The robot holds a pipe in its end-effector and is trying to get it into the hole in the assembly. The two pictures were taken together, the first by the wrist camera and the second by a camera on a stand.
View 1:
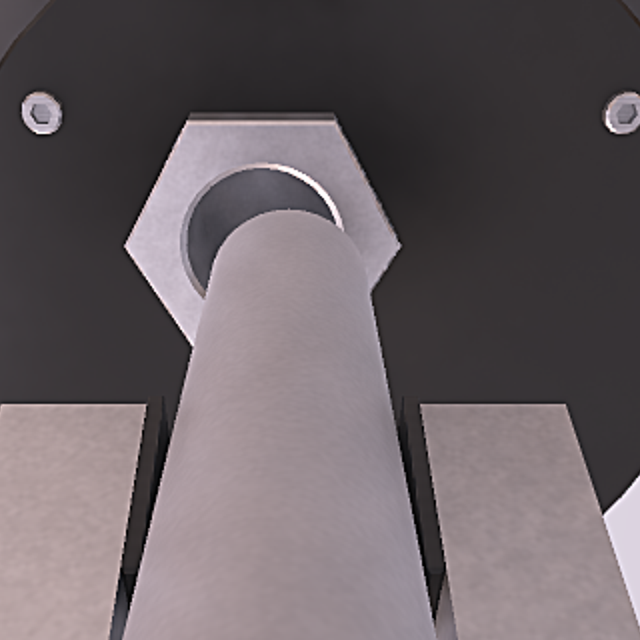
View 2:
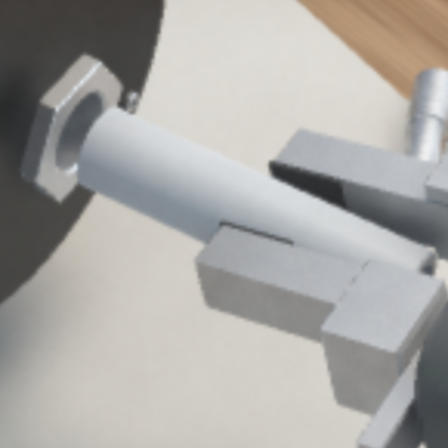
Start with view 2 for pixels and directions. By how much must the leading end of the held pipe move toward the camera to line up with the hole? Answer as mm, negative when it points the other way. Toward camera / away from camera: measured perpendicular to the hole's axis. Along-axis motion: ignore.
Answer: -4.4
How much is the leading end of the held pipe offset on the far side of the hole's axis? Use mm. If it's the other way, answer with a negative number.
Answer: -4.4
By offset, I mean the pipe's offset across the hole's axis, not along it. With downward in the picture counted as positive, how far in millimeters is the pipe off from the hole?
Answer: +1.1 mm
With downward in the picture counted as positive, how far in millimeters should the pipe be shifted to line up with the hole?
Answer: -1.1 mm
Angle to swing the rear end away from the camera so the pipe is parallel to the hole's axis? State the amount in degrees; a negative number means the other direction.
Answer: -1
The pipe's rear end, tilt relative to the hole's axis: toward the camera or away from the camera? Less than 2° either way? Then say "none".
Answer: none
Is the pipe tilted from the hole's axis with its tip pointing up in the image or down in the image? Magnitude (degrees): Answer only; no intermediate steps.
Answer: 0°
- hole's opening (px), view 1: [262, 247]
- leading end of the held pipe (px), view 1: [288, 287]
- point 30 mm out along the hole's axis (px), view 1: [257, 336]
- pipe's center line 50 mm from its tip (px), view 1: [283, 500]
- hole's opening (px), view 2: [81, 133]
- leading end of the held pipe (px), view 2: [99, 146]
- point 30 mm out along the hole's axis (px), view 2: [186, 182]
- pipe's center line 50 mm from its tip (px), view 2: [282, 231]
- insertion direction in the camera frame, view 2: [-0.84, -0.35, 0.41]
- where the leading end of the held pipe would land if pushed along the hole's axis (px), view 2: [72, 133]
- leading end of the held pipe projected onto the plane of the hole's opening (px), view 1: [288, 267]
